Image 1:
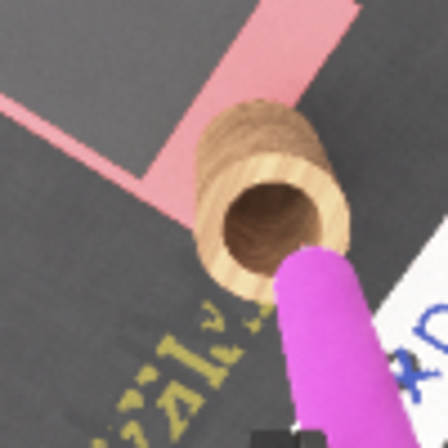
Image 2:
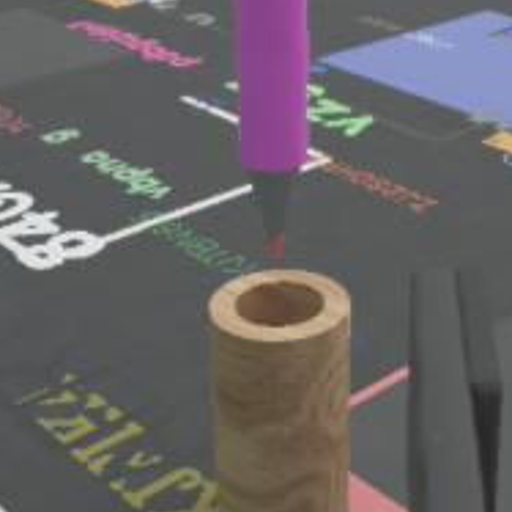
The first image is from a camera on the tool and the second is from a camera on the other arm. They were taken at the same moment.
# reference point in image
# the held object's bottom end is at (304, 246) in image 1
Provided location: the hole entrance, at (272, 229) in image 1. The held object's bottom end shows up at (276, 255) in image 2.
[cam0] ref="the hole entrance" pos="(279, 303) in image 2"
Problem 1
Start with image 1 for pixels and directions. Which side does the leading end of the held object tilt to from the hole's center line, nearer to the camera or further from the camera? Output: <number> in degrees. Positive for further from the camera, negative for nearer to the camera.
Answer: 0.0
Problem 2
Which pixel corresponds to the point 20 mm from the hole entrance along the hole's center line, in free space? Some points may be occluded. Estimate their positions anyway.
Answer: (282, 277)
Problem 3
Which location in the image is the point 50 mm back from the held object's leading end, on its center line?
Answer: (350, 413)
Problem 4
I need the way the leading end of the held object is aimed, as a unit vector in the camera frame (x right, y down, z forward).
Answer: [-0.02, -0.29, 0.96]
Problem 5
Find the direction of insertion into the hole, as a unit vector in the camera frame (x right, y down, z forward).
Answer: [-0.02, -0.29, 0.96]
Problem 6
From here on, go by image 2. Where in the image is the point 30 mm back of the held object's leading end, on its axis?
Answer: (272, 60)
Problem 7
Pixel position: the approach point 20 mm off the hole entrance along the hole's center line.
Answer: (277, 182)
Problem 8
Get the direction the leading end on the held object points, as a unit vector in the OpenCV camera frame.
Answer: [-0.02, 0.95, 0.32]
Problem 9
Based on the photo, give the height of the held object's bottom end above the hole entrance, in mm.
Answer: 9.9 mm
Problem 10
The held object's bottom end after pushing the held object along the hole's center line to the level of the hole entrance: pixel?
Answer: (277, 315)
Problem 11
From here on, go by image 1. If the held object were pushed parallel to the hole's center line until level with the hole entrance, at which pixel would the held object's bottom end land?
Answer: (298, 224)
